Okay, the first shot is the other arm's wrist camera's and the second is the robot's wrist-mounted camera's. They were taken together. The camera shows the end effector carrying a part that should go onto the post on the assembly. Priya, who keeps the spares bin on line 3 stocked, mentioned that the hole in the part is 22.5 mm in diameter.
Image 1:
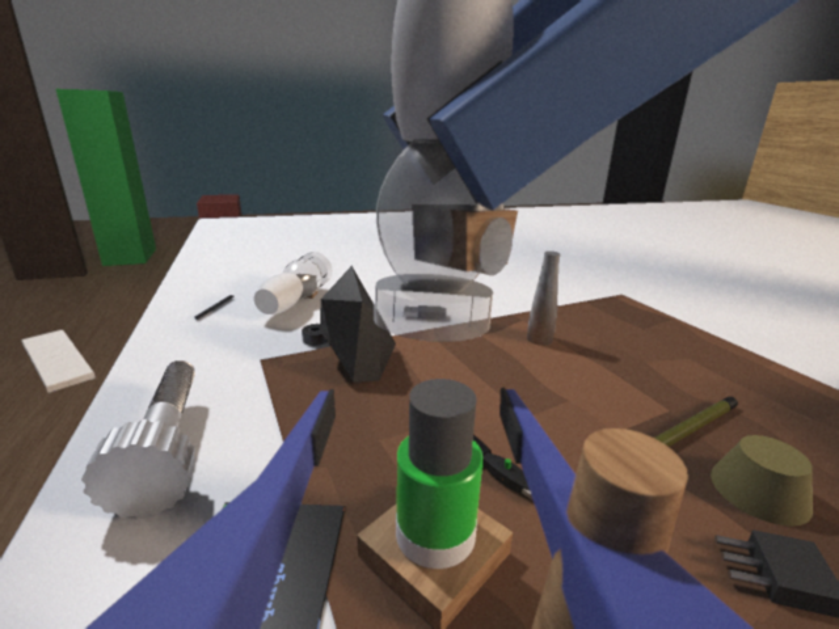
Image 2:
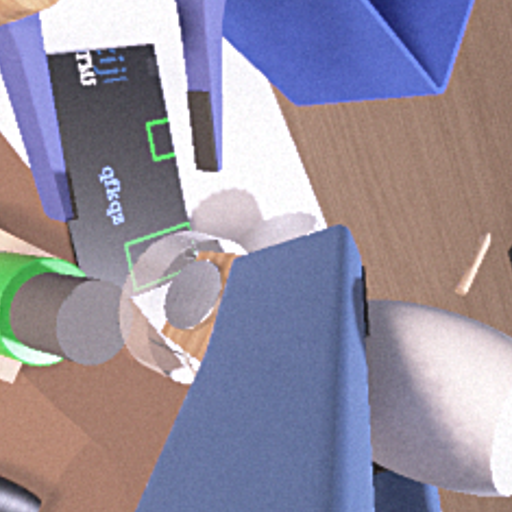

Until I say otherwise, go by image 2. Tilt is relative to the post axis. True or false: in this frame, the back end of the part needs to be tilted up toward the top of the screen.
True
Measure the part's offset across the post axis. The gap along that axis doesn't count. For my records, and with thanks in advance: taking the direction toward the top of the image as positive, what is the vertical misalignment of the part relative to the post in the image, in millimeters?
+8.9 mm
